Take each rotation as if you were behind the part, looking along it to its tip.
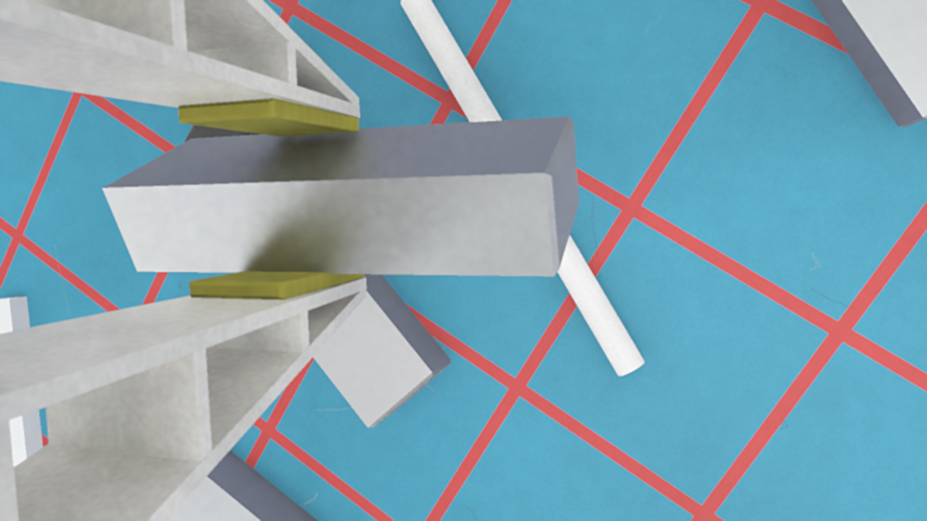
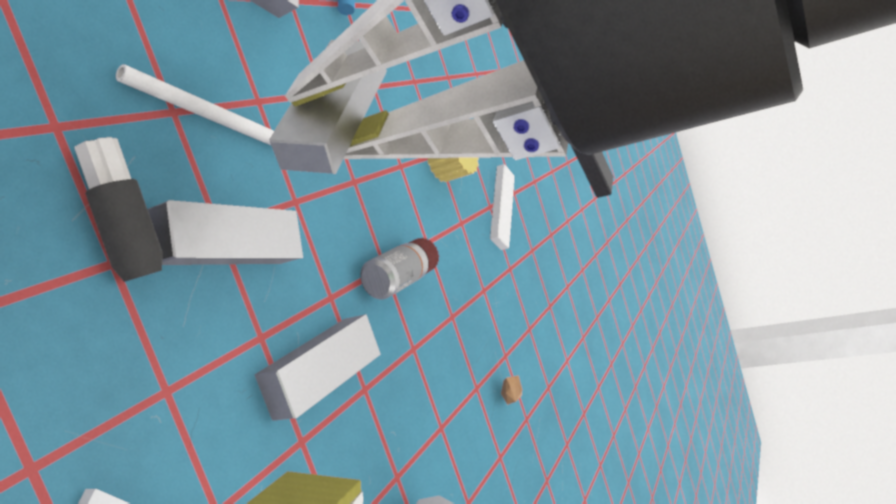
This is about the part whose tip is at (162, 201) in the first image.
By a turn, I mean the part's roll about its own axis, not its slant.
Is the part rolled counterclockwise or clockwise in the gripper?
counterclockwise
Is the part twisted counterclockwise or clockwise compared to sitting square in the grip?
counterclockwise
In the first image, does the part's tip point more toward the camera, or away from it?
away
